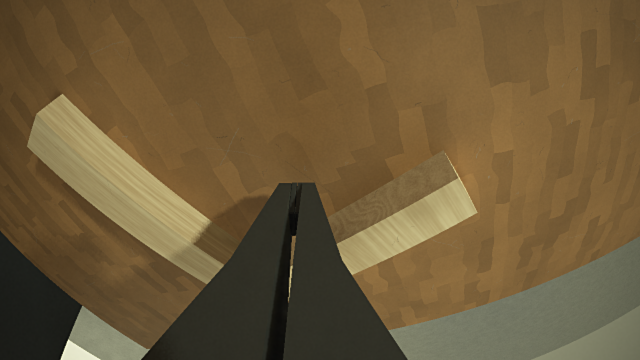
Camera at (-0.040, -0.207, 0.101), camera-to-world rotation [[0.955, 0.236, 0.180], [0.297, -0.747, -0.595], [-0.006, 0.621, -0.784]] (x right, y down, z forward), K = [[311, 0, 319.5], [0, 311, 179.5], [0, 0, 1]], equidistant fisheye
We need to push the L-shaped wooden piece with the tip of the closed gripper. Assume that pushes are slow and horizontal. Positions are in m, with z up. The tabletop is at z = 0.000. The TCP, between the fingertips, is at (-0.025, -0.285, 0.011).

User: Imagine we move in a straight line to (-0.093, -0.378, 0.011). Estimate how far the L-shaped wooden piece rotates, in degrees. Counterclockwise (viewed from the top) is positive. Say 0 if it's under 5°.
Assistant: 0

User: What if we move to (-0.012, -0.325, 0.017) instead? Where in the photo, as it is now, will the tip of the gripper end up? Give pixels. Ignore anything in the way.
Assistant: (303, 270)

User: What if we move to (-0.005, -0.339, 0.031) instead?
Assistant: (309, 311)
